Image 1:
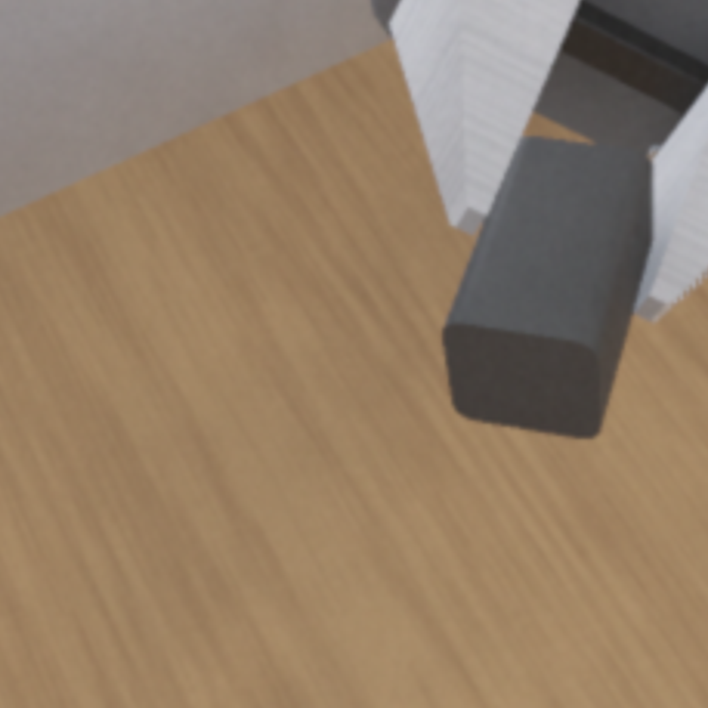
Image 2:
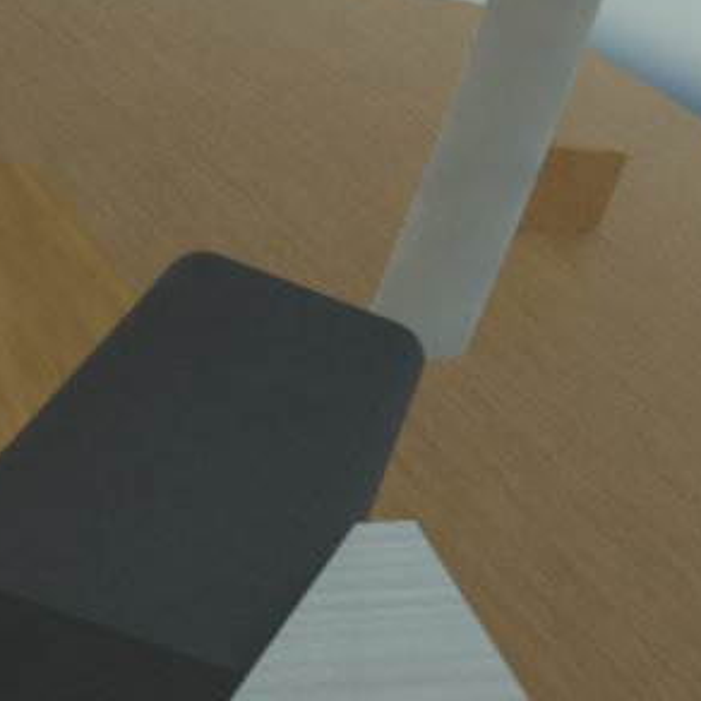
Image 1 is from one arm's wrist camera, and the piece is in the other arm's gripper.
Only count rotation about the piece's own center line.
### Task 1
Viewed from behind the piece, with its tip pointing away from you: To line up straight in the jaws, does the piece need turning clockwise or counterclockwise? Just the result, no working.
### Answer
Counterclockwise

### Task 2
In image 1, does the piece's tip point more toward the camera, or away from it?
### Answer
Toward
